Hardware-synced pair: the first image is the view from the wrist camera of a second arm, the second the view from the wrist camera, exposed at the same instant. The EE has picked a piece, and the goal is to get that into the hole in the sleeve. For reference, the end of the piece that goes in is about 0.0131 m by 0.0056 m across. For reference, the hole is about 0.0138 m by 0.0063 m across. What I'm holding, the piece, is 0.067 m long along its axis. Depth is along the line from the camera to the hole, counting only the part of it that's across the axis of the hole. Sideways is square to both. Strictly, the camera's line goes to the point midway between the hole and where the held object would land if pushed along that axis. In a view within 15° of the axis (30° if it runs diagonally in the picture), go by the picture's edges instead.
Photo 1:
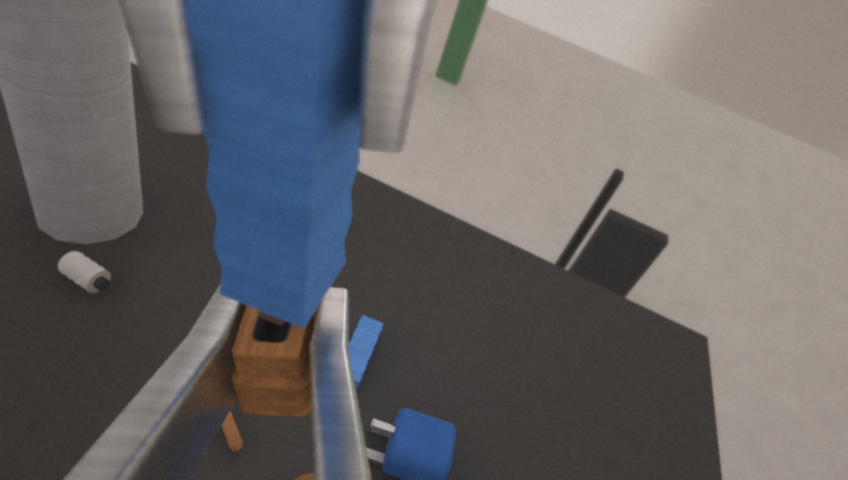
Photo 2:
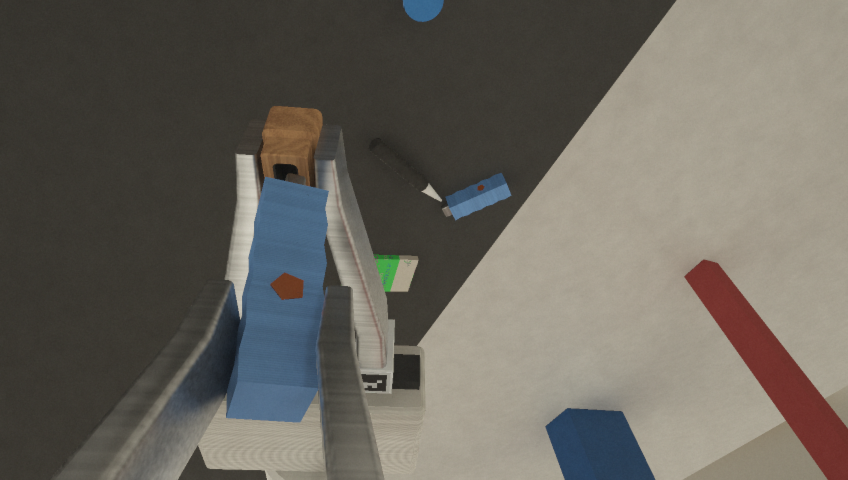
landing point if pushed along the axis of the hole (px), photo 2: (294,181)
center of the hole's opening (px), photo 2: (287,182)
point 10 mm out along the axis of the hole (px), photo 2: (281,205)
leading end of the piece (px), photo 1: (286,300)
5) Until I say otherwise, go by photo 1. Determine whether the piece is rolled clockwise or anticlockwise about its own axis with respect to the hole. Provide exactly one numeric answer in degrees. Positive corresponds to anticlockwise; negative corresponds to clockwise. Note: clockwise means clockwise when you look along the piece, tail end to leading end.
-17
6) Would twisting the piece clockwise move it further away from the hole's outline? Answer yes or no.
Yes
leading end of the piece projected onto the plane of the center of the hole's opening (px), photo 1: (287,311)
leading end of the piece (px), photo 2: (292,189)
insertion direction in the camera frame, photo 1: [-0.10, 0.71, 0.70]
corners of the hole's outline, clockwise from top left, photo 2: (274,164), (295,165), (299,199), (279,198)
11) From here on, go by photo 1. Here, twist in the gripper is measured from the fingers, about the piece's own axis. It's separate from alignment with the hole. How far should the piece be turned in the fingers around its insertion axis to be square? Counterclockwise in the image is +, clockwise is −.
17°
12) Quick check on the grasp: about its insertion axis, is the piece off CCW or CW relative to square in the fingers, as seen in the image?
CW
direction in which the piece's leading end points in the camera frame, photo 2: [-0.10, -0.74, 0.66]
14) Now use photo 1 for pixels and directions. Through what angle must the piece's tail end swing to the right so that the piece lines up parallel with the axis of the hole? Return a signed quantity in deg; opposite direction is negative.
-5
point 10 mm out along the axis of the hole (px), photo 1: (271,283)
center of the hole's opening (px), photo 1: (276,313)
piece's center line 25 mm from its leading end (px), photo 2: (286,253)
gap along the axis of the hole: 3.8 mm
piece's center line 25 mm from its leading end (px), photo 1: (287,213)
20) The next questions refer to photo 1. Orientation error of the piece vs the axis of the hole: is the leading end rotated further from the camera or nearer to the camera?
further
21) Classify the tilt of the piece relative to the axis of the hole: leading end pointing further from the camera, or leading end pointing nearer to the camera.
further
